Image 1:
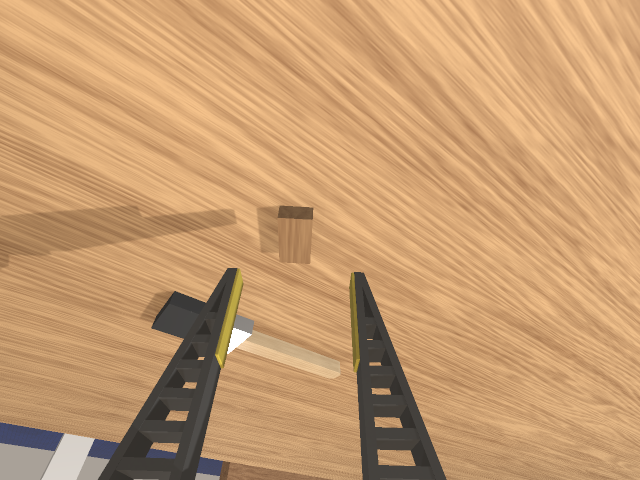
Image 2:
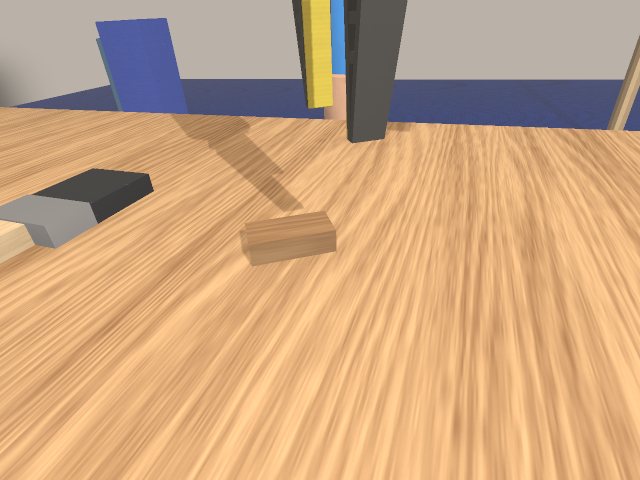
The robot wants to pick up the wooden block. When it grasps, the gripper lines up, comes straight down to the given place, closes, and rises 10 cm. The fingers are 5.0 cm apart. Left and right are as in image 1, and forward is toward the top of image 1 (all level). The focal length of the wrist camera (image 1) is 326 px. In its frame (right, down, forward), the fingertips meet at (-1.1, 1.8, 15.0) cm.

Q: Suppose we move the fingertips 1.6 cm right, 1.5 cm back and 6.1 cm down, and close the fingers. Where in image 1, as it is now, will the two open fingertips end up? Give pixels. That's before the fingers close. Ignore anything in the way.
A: (290, 216) and (370, 219)

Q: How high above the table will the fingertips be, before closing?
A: -0.4 cm

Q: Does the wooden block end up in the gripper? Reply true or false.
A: false
